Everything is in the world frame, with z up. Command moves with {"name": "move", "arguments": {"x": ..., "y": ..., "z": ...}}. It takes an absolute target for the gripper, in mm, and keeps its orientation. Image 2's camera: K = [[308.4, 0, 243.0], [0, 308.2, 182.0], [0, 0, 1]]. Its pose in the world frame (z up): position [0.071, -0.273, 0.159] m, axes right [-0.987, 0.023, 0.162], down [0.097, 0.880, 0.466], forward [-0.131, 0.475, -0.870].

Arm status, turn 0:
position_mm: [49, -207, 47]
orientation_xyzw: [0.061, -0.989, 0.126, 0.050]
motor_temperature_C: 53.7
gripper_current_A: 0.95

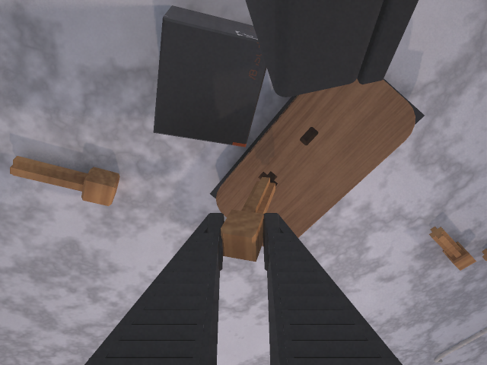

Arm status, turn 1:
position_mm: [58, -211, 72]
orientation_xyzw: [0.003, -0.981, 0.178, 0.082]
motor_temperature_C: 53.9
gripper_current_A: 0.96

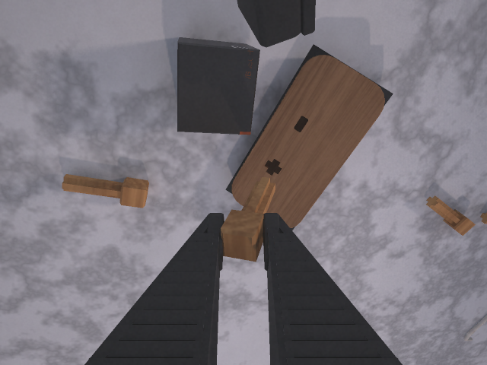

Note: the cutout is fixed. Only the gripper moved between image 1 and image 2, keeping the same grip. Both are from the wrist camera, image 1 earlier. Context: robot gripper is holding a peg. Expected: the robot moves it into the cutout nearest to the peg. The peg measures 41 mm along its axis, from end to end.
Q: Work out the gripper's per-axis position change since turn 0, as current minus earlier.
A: [9, -4, 25]

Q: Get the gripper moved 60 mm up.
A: {"name": "move", "arguments": {"x": 58, "y": -211, "z": 132}}
